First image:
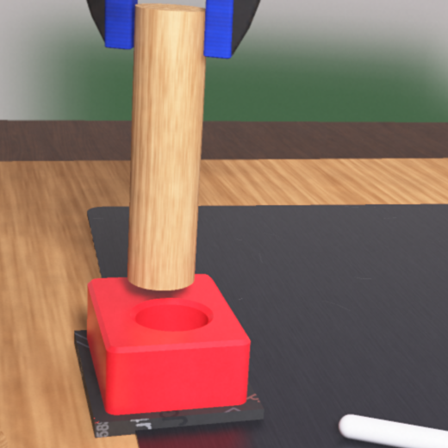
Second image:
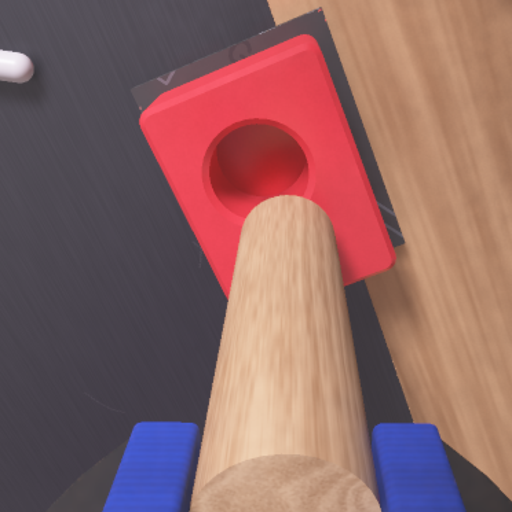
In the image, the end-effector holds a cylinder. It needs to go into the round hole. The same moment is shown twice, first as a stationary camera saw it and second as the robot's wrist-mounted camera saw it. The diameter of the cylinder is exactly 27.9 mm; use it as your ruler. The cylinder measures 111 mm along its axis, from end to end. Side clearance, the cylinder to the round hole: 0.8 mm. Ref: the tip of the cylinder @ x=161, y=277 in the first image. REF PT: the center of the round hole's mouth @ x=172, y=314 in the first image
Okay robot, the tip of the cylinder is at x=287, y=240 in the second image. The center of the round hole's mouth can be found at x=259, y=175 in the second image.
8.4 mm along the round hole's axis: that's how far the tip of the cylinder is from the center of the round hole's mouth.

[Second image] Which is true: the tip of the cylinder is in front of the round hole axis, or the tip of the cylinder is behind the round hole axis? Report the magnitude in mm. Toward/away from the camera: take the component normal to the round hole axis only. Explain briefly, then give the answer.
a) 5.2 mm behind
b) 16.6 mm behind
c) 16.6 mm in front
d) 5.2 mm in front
The second image: tip at x=287, y=240, round hole at x=259, y=175
The first image: tip at x=161, y=277, round hole at x=172, y=314
Let g be the gap along the axis, d the offset away from the second image's camera, and s the offset to the right in the second image
s ≈ 9.4 mm
In the second image it looks 17.5 mm out along the axis: 0.28 g + 0.96 d - 0.08 s = 17.5
In the first image it looks 15.0 mm out along the axis: 0.92 g + 0.39 d + 0.09 s = 15.0
Solving: g = 8.4 mm, d = 16.6 mm
Answer: b
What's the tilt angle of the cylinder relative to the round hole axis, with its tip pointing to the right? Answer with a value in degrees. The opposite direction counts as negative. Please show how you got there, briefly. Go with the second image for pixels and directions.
Tip at x=287, y=240
50 mm back along its center line: x=287, y=323
If it were straight, that would be at x=288, y=323
The difference has a component of 1.6 px to the left
At about 4.44 px/mm, that's 1.6 / 4.44 = 0.4 mm
Its back end leans asin(0.4 / 50) = 0° that way
Answer: 0
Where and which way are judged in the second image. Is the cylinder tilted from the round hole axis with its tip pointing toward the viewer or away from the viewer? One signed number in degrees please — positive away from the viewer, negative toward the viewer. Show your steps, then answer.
If it were straight, the cylinder would be seen about 22° from end-on
It's seen about 22° from end-on
Its back end leans 22 - 22 = 0°
Answer: 0
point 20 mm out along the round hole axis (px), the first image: x=173, y=267
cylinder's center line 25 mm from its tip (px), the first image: x=163, y=220
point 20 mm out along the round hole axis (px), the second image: x=256, y=197
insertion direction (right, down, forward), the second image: [-0.02, -0.43, 0.90]
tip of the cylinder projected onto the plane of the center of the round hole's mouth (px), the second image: x=287, y=230
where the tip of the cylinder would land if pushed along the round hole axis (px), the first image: x=160, y=296
